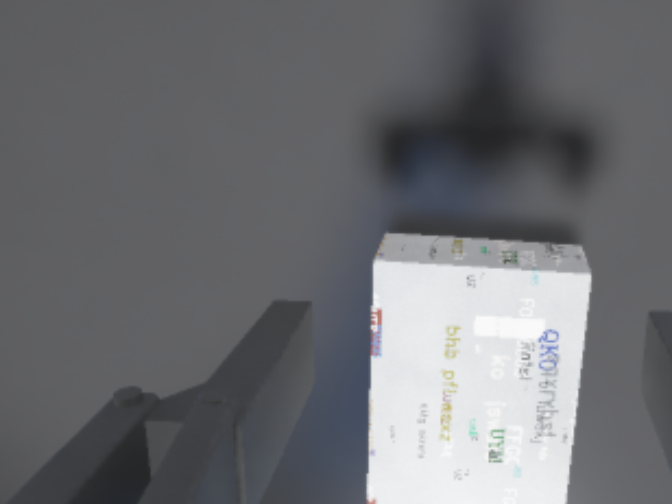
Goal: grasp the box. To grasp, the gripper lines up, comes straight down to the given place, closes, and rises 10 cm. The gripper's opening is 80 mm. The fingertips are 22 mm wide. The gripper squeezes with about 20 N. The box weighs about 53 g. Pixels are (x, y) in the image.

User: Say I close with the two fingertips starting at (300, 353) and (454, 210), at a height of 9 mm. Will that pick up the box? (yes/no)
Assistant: no
